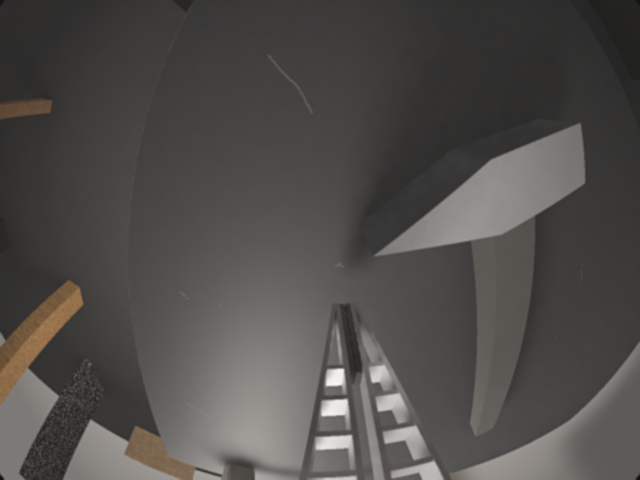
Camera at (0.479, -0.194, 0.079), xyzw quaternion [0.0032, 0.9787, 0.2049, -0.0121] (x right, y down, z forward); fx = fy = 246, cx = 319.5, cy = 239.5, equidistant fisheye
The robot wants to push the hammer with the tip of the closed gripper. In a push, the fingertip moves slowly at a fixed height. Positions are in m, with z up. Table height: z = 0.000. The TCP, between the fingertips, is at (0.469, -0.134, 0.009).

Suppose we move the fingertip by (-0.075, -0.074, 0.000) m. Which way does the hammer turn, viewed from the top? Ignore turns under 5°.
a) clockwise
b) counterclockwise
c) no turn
a

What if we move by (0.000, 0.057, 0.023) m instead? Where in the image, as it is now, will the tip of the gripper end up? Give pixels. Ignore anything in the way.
(340, 428)

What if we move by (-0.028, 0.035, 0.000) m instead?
(397, 361)
